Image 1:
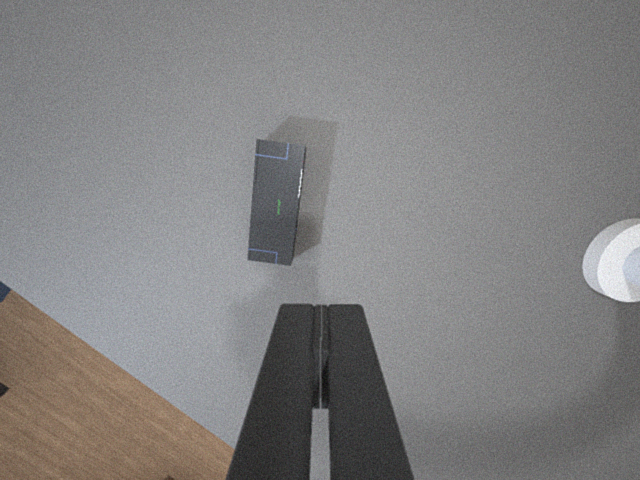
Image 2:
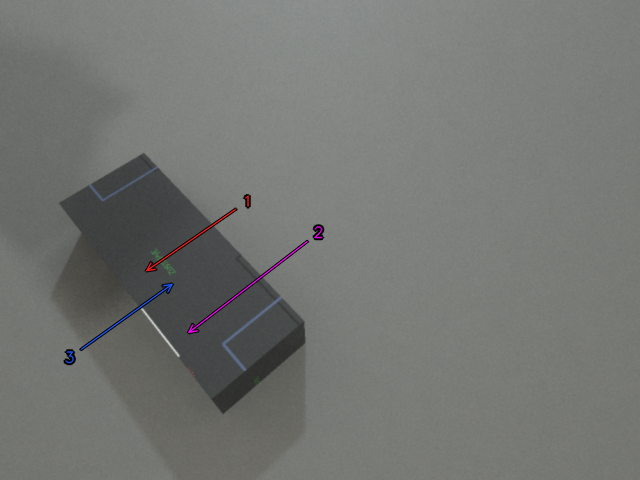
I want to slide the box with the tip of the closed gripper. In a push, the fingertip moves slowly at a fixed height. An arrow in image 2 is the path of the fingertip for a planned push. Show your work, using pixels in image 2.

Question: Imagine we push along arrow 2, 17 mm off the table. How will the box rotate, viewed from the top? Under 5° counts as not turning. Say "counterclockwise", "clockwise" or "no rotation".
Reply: Center of mass: (179, 271)
Path: (307, 241) to (188, 332)
Looking along the push, its line passes 29 mm left of the center of mass.
Pushing on the left turns it clockwise.
Answer: clockwise
